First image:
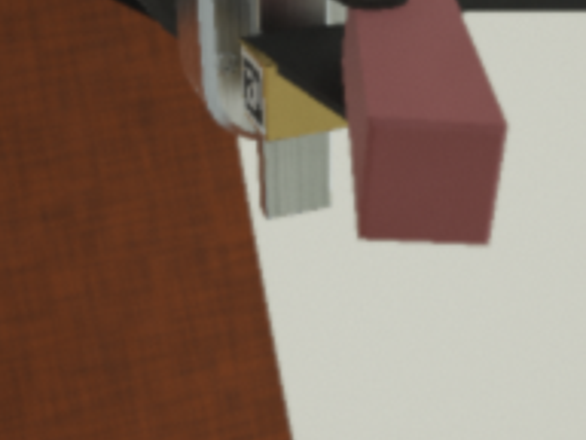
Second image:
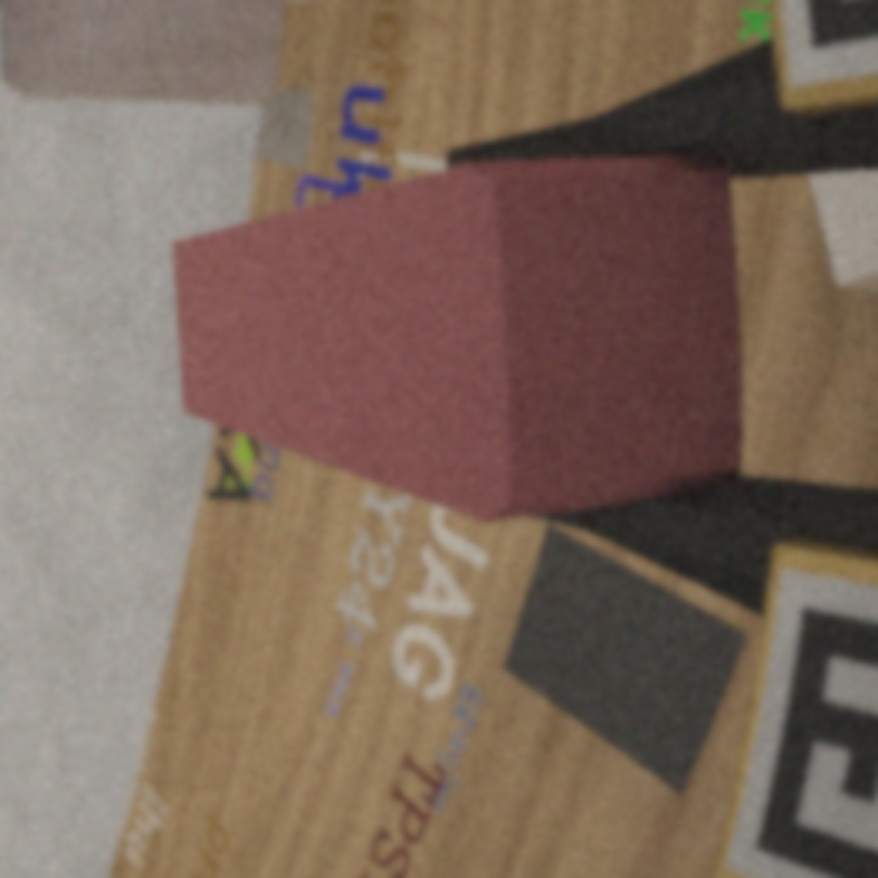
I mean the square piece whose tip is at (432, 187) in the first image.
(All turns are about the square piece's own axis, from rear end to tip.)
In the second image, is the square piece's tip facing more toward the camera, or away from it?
Away
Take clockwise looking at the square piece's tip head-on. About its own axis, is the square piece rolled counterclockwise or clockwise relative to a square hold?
Clockwise
